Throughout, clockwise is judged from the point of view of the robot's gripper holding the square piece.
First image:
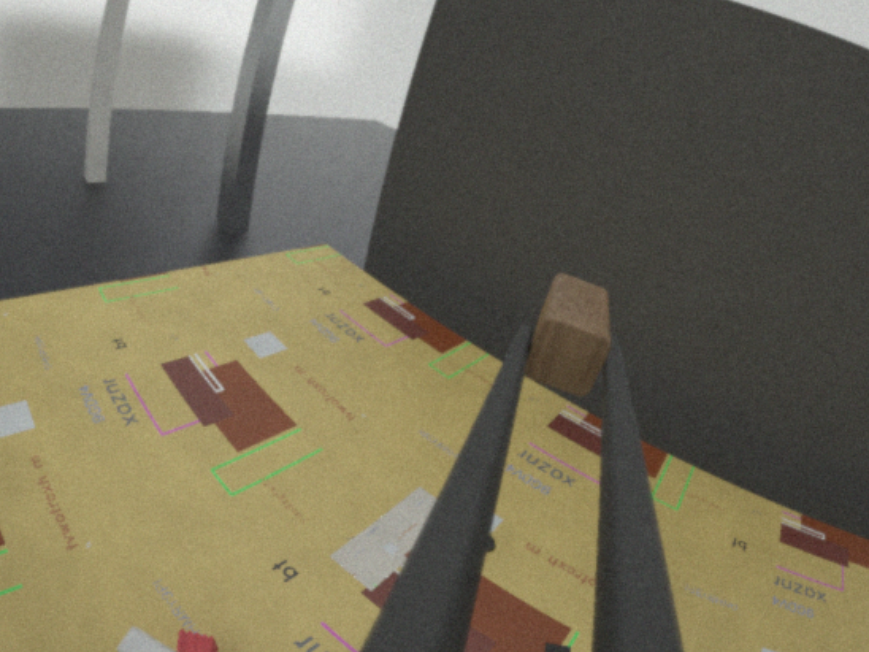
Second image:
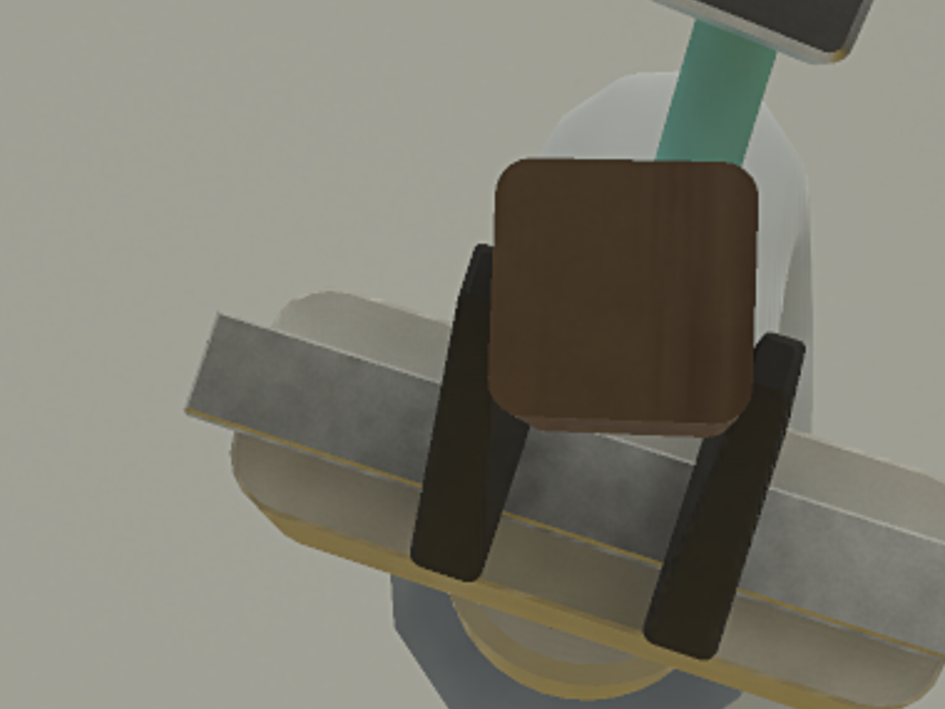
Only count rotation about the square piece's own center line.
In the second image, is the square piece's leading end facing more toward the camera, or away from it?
Toward
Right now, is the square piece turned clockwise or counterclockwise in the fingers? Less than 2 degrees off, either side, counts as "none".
Clockwise
